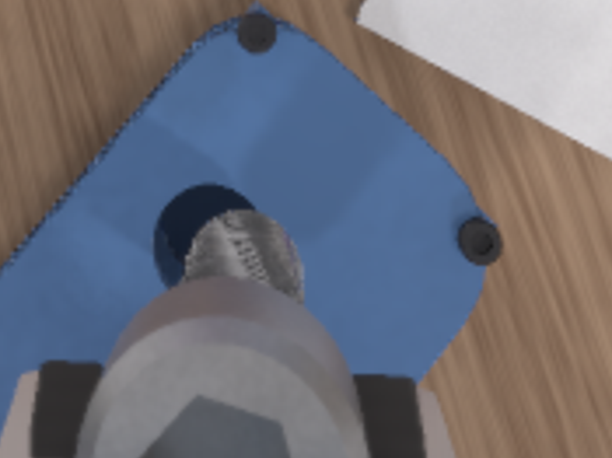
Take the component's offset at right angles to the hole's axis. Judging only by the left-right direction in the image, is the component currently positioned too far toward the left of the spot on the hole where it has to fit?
No
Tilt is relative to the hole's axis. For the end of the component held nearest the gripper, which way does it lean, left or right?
left
